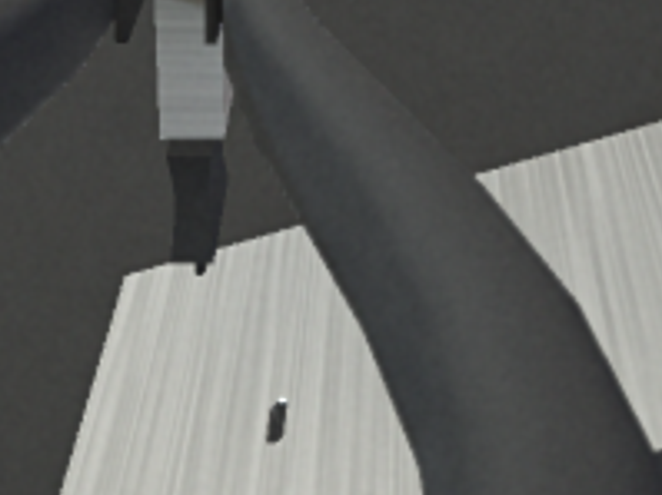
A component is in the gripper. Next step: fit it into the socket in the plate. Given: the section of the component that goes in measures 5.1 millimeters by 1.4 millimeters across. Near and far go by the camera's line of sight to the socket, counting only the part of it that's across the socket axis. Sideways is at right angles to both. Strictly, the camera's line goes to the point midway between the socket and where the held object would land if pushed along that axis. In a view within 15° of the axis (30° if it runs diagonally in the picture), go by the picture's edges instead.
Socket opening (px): (276, 421)
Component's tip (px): (202, 261)
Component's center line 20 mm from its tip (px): (196, 101)
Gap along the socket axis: 23.8 mm
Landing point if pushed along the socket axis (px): (276, 421)
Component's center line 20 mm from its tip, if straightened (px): (136, 116)

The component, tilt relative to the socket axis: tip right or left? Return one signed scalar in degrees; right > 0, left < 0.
-19

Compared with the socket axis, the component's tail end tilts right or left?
Right
